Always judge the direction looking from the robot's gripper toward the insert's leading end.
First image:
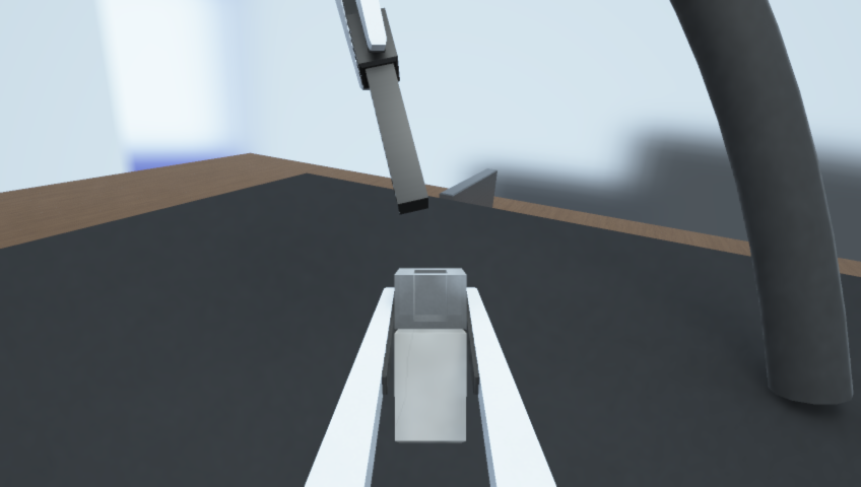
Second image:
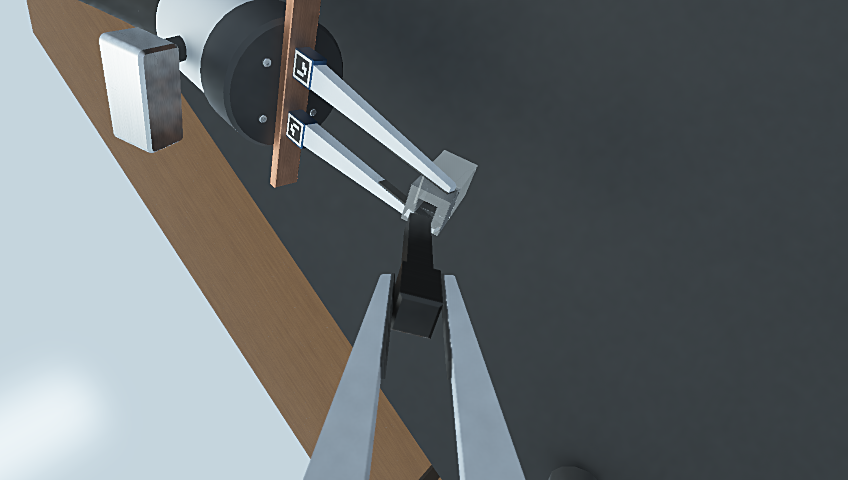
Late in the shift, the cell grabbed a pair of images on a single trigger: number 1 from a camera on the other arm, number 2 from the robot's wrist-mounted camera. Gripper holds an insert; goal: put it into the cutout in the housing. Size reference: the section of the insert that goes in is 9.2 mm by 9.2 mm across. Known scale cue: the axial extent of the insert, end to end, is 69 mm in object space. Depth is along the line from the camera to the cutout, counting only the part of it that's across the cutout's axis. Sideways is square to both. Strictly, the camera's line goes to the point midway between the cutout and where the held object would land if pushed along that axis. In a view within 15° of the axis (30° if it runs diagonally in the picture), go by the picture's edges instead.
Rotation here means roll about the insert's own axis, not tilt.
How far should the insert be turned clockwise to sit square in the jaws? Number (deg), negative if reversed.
-15
